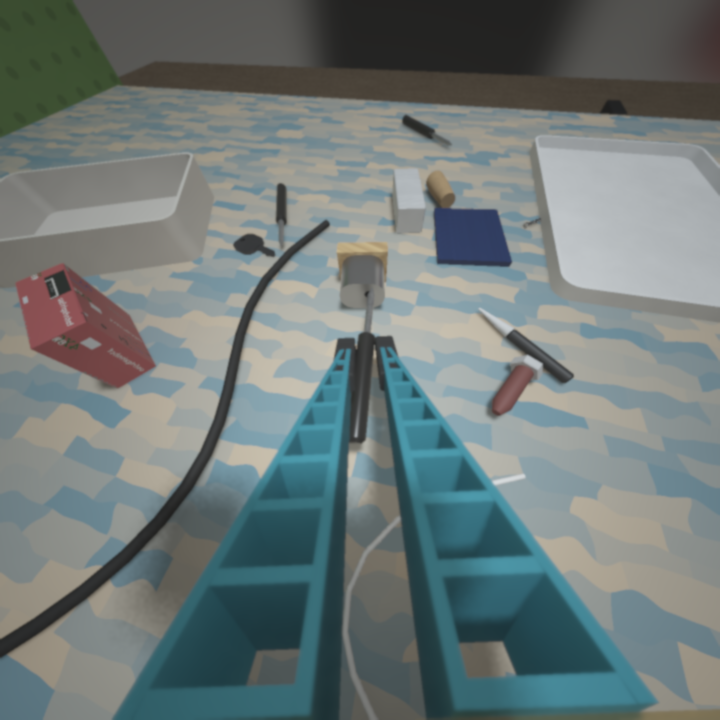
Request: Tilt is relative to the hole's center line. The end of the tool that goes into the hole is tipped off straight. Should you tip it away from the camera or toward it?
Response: away
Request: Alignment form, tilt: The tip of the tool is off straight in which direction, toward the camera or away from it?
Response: The tip is off straight by 2° toward the camera.
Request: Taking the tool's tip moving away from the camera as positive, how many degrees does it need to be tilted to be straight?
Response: 2°
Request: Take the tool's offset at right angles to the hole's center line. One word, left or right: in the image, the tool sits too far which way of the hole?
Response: right
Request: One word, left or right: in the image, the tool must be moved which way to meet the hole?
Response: left
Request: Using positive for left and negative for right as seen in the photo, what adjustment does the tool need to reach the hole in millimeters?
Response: +2 mm
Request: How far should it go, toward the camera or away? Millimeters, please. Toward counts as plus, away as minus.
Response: -7 mm
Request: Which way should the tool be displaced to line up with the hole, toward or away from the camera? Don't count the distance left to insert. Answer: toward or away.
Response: away
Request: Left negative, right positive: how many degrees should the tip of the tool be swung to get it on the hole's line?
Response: -5°
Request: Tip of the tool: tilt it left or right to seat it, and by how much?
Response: Left by 5°
